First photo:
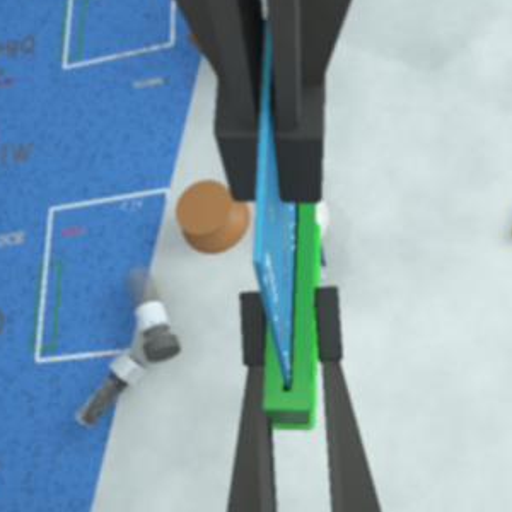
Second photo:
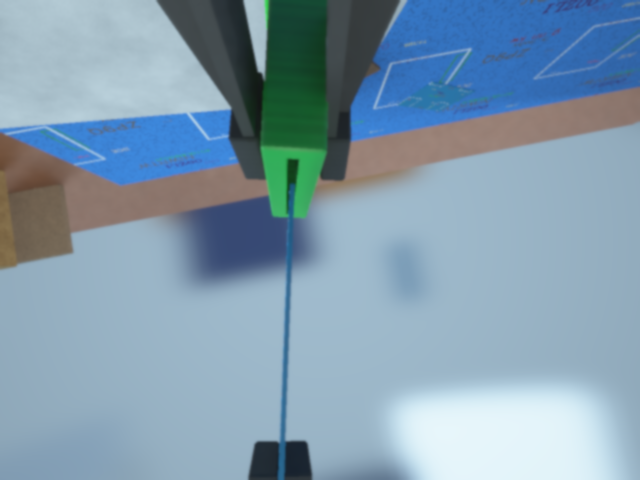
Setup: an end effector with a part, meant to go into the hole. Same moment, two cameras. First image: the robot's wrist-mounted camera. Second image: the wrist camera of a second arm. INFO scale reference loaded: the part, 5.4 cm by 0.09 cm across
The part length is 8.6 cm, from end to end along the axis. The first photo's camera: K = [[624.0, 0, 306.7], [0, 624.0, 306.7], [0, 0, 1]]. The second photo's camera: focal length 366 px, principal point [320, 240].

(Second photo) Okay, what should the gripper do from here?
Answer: It's lined up and straight, so slide it straight in.

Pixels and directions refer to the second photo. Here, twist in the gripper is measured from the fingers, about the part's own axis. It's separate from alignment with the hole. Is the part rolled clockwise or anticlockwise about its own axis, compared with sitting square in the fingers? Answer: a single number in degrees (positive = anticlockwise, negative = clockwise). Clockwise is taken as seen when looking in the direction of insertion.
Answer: 0
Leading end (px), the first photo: [290, 279]
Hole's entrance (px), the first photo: [291, 284]
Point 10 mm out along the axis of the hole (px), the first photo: [290, 272]
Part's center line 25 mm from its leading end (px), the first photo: [287, 241]
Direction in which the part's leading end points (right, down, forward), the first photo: [0.01, 0.28, 0.96]
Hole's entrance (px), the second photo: [291, 194]
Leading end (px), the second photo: [290, 211]
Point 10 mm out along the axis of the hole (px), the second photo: [289, 232]
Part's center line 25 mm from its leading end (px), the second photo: [286, 308]
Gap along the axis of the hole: 4.5 mm
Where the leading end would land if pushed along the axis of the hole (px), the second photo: [291, 194]
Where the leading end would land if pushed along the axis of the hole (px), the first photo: [291, 284]
